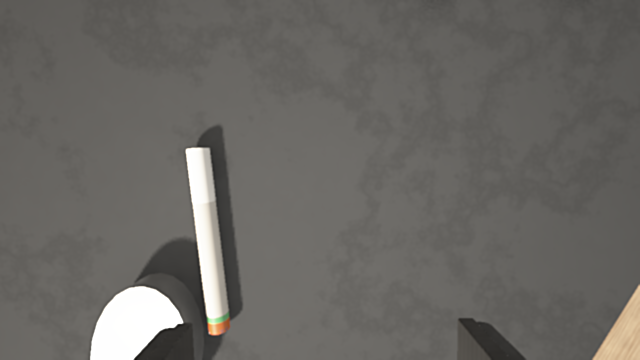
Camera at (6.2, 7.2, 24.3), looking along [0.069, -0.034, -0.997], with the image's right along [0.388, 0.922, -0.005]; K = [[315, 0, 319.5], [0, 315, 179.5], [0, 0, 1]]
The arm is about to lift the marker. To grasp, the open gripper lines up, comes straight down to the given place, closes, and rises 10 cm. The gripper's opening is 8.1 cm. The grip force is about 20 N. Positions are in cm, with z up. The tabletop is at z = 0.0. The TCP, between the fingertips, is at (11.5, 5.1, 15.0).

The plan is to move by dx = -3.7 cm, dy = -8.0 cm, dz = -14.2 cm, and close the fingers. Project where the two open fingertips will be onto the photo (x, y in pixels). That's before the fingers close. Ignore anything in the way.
(153, 228) and (259, 226)

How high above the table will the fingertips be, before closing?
0.8 cm

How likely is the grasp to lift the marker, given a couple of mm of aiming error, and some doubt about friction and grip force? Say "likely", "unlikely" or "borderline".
borderline

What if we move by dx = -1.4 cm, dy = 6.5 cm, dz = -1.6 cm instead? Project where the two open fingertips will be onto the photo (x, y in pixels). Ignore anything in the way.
(366, 212) and (599, 208)

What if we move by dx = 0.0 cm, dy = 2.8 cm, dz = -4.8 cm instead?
(291, 259) and (468, 256)

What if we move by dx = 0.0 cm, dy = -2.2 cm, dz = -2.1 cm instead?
(162, 333) and (377, 329)
